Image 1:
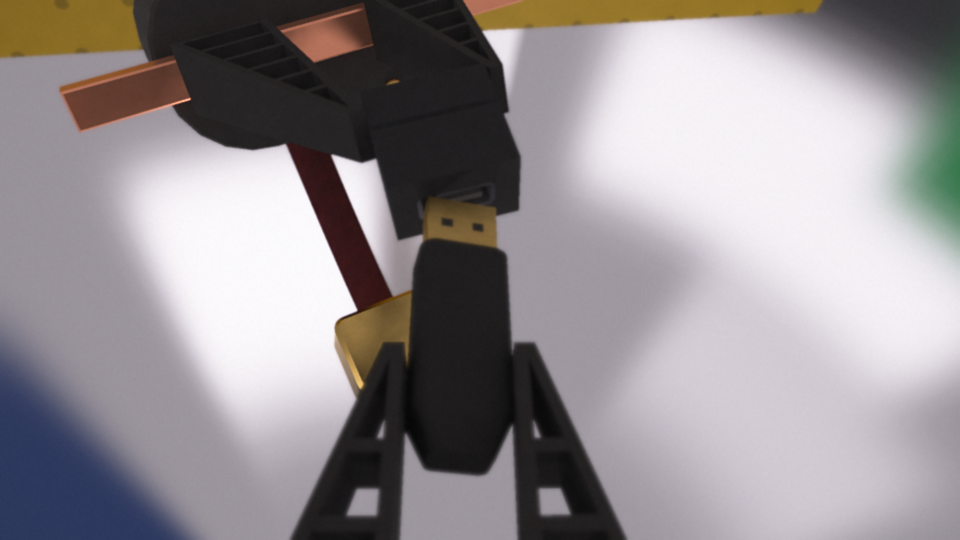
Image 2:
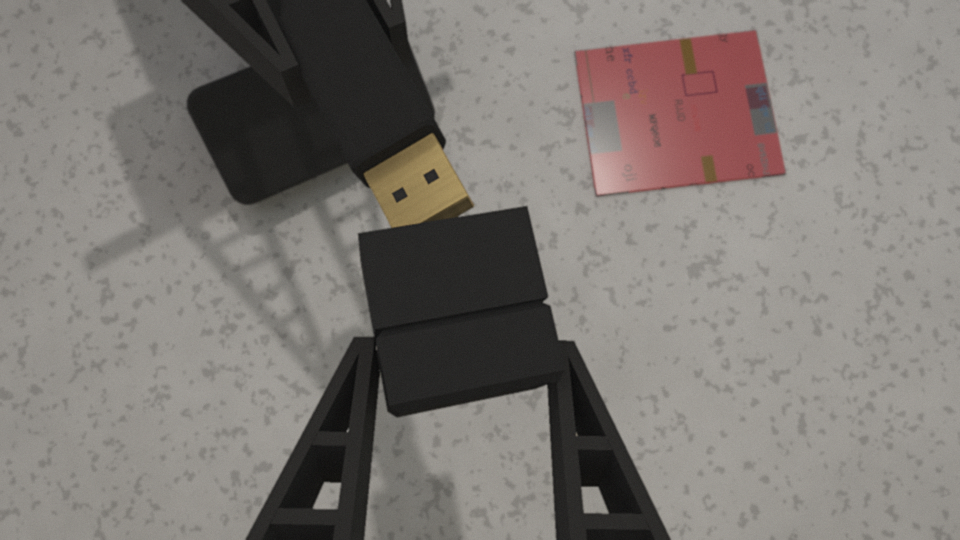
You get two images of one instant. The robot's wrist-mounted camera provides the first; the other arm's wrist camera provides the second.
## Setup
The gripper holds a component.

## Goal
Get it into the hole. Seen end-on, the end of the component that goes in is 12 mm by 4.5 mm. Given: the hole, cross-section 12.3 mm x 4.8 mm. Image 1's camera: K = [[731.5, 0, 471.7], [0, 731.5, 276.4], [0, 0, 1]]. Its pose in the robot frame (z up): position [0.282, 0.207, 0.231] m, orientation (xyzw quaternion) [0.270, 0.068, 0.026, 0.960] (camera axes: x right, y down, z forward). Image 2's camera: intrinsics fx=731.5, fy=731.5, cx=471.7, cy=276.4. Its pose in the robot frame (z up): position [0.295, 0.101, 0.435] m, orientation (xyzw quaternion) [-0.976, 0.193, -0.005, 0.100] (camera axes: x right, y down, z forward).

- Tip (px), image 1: (459, 210)
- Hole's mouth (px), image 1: (456, 200)
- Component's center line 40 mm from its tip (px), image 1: (459, 413)
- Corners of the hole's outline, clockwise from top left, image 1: (421, 201), (490, 184), (490, 200), (424, 216)
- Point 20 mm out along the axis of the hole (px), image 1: (488, 297)
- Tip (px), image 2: (436, 222)
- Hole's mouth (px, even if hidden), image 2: (439, 235)
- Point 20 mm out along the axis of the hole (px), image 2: (413, 109)
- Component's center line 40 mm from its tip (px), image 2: (328, 24)
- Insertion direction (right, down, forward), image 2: [0.20, 0.96, -0.20]
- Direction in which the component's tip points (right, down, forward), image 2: [0.45, 0.83, -0.33]
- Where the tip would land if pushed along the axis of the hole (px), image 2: (439, 235)
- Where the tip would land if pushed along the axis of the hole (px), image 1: (456, 201)
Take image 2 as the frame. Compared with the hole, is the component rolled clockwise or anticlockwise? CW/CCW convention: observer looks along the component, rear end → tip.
Clockwise
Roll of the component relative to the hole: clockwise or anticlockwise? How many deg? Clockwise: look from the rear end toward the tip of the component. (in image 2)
Clockwise, 17.5 deg
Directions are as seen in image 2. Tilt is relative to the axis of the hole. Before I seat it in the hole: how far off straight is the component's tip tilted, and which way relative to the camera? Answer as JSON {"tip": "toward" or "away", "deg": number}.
{"tip": "toward", "deg": 8.7}
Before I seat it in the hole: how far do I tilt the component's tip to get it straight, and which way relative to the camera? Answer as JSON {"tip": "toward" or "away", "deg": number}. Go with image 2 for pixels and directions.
{"tip": "away", "deg": 8.7}
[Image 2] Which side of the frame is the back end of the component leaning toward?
Left
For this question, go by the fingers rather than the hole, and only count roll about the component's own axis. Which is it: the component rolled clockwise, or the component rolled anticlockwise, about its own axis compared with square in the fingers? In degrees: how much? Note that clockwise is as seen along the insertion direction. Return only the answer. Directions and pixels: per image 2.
Clockwise, 13.2 deg
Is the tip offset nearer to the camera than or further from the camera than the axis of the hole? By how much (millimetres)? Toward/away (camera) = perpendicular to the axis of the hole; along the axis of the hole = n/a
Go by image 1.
0 mm
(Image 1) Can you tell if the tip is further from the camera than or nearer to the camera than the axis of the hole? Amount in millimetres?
0 mm
